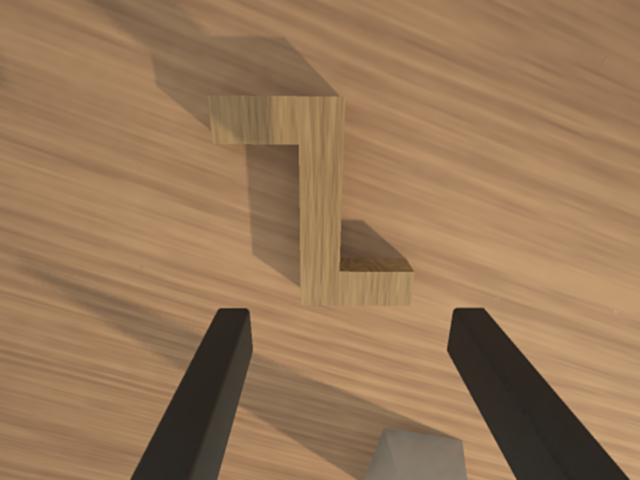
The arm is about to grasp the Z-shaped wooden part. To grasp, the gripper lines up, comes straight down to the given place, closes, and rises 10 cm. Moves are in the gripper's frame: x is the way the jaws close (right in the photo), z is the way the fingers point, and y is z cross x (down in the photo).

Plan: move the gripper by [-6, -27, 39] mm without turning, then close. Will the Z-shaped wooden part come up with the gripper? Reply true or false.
false
